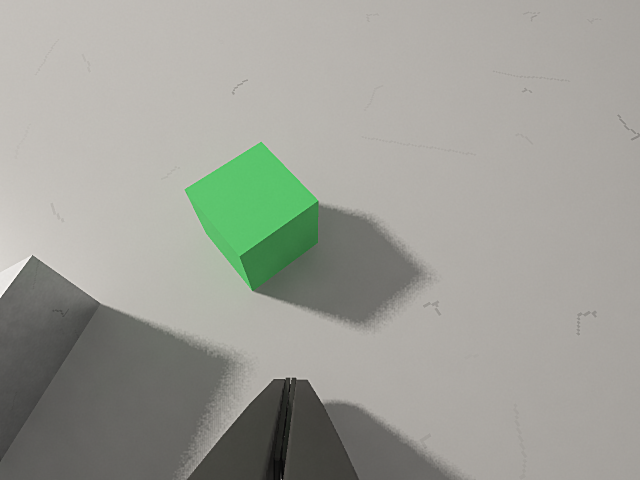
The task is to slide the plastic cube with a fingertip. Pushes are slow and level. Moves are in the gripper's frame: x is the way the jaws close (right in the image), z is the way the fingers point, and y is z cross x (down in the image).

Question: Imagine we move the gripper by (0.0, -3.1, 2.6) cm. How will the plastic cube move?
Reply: It slides, and turns counterclockwise by about 20° (seen from above).
